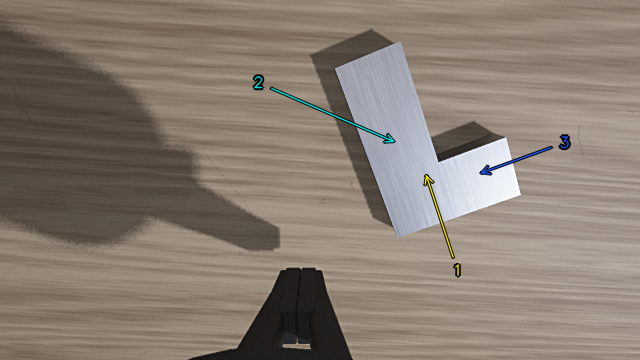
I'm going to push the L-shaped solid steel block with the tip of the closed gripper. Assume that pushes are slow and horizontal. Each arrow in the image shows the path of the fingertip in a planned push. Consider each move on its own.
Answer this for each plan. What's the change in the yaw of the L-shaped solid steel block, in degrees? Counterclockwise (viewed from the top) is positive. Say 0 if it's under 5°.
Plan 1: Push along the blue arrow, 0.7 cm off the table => -14
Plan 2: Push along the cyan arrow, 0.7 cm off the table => -22
